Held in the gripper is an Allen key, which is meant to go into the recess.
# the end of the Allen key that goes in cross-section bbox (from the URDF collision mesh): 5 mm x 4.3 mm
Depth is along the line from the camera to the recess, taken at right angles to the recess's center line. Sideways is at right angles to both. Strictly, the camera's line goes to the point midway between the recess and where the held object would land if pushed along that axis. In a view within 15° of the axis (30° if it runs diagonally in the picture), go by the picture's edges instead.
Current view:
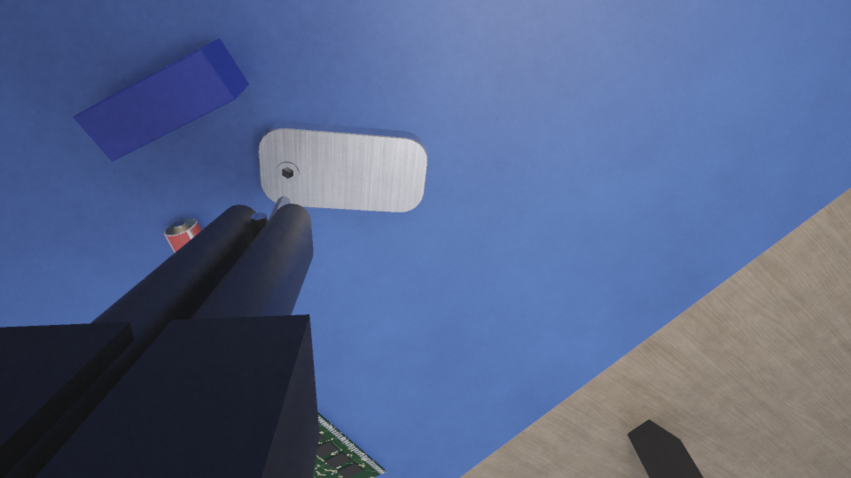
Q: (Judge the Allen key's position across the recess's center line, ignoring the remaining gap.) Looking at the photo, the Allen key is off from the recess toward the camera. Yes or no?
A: No

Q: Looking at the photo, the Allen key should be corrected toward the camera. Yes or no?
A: Yes

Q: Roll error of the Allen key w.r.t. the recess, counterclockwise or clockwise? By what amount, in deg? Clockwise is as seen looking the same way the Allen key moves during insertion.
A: counterclockwise, 5°

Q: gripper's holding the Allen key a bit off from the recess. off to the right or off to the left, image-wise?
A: to the right

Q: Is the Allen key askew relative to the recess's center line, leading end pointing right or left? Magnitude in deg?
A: Unclear from this view: probably between 26° left and 5° right. I'd look again from closer, or from another side.

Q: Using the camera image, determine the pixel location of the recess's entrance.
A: [287, 172]

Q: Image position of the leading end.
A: [284, 201]

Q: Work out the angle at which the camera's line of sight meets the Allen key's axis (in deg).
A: 29°

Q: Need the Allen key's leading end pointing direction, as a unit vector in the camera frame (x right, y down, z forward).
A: [-0.06, -0.52, 0.85]

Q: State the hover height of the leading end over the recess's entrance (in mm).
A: 20.2 mm

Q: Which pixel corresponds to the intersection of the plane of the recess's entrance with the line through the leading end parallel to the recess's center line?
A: [292, 179]
